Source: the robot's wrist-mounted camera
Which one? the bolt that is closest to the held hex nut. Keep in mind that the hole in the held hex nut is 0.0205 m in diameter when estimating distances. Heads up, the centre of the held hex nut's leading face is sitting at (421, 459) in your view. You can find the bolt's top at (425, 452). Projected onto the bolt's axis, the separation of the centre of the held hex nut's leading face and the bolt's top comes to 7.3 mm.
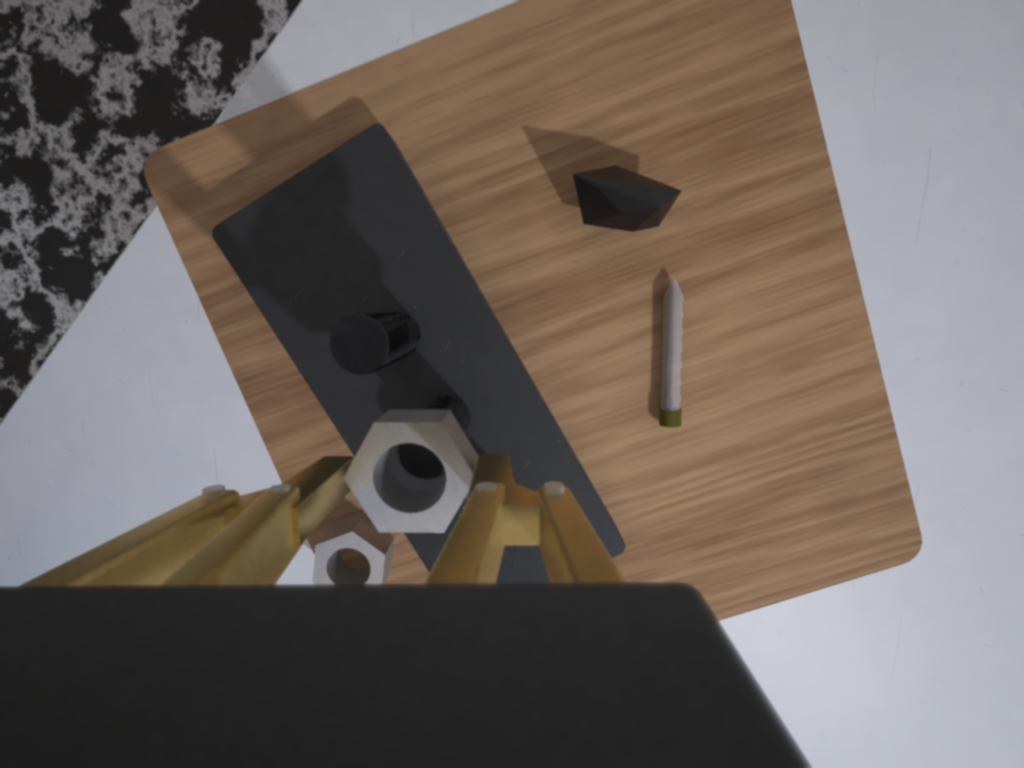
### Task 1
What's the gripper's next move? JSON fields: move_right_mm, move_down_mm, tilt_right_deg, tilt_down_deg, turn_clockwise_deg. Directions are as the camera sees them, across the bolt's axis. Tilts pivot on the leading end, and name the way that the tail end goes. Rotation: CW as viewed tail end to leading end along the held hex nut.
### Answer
{"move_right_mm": 0.0, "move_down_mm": 0.0, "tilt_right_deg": 0, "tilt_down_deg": 0, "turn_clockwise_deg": 0}
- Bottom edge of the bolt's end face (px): (426, 478)
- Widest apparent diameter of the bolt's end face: 55 px
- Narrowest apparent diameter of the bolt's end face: 53 px
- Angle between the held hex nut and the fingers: 0°
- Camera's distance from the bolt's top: 16.3 cm
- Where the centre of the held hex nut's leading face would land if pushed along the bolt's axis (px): (425, 452)
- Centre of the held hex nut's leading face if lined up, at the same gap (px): (421, 459)
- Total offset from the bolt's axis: 0.0 mm
